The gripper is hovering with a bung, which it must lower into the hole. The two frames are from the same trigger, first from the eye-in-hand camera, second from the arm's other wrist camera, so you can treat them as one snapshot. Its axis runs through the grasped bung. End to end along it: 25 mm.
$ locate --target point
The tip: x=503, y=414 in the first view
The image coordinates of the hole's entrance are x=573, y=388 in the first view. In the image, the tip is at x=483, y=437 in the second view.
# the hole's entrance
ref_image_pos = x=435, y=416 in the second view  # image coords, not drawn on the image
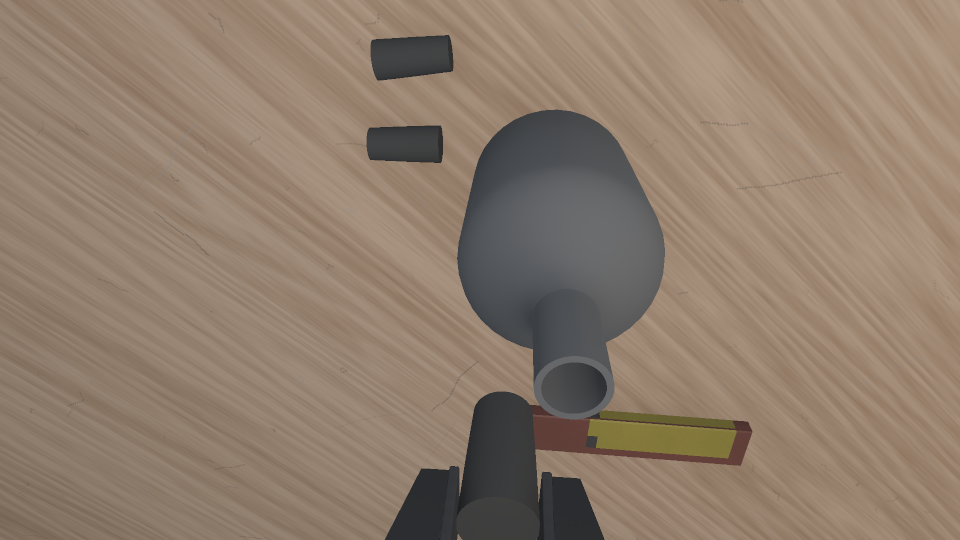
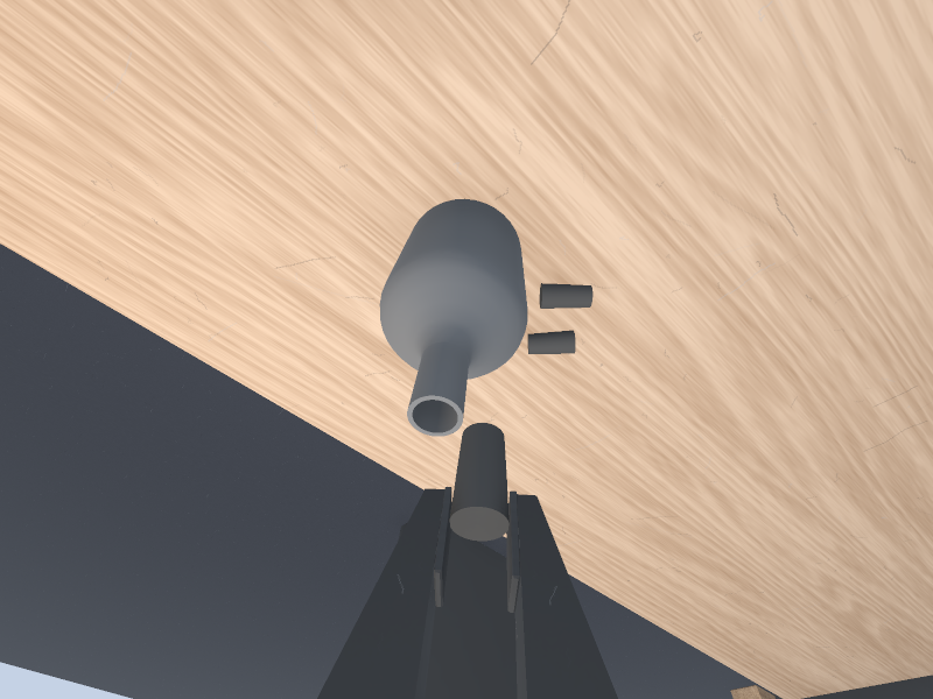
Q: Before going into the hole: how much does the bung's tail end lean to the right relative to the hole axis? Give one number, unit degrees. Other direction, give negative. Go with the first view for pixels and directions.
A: 0

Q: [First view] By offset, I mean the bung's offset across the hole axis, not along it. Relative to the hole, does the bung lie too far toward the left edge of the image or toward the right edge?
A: It lies too far toward the left edge.
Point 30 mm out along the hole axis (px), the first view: x=588, y=514
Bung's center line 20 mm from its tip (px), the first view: x=499, y=500
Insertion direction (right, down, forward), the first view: [0.07, -0.47, 0.88]
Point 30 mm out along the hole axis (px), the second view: x=417, y=511
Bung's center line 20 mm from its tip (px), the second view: x=480, y=504
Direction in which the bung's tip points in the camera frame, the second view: [0.07, -0.58, 0.81]
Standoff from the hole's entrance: 8 mm
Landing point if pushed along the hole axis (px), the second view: x=484, y=417
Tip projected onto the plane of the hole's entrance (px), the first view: x=504, y=388

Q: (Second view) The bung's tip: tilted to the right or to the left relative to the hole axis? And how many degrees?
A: 0°
